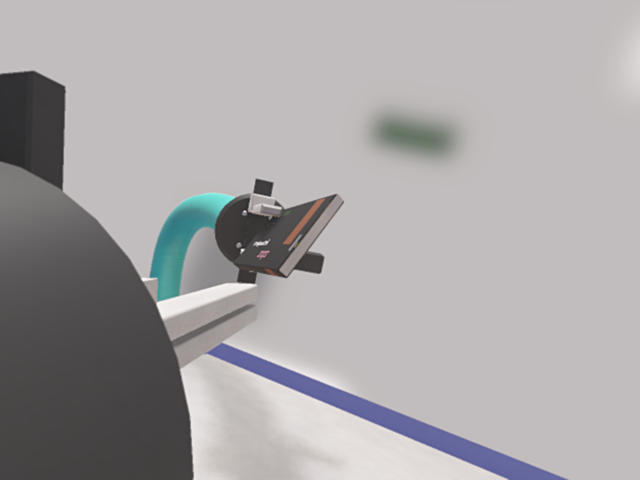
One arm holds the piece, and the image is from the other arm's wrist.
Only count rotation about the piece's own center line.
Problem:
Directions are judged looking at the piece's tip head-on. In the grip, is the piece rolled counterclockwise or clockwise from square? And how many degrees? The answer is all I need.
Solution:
clockwise, 32°
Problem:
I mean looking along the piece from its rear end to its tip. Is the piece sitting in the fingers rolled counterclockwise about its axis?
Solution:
yes
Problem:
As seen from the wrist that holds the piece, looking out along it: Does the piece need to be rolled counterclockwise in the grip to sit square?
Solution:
no
